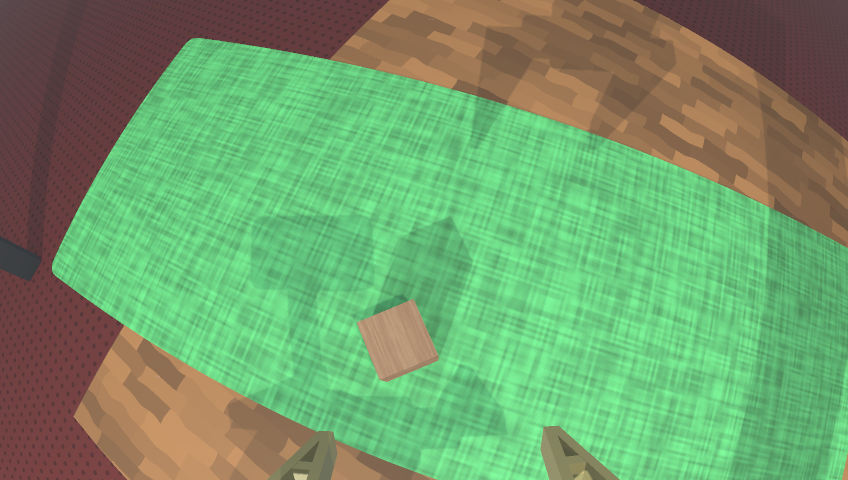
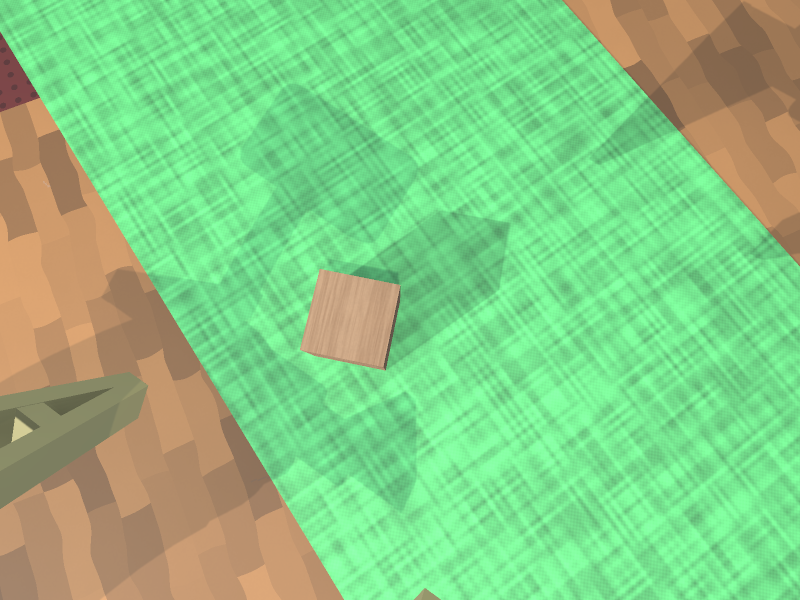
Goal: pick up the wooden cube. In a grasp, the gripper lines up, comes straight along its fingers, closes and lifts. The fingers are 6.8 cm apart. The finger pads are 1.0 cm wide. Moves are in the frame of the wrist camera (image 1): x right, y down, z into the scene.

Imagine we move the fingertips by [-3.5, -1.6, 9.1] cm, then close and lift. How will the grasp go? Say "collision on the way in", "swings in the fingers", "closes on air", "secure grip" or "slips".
collision on the way in
